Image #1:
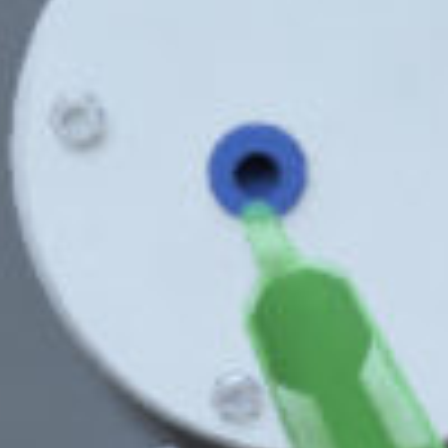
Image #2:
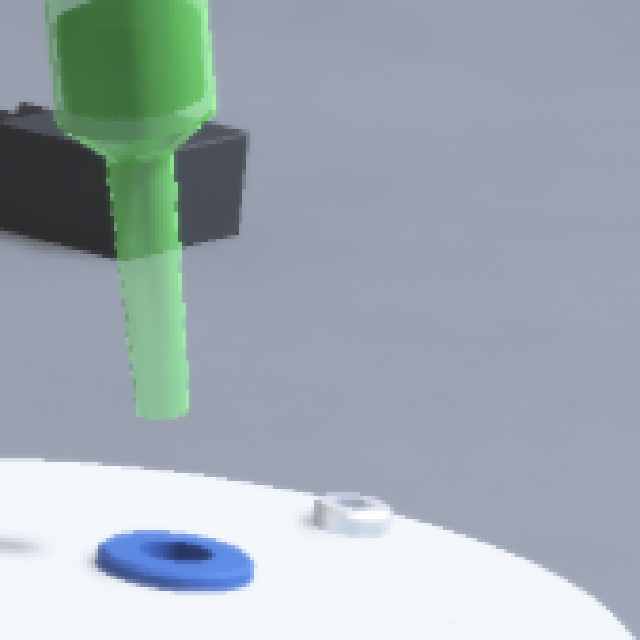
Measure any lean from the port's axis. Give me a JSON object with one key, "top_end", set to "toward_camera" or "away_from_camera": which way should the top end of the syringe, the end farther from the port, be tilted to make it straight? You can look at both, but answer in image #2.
{"top_end": "away_from_camera"}
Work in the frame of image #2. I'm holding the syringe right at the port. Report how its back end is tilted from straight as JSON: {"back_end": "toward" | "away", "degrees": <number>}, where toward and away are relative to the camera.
{"back_end": "toward", "degrees": 8}
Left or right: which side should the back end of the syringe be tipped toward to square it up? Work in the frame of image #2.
Right
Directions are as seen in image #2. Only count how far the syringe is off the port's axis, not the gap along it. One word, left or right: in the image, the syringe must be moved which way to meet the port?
right
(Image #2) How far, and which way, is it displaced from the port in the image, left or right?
2.2 mm left
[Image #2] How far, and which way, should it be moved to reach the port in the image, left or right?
2.2 mm right
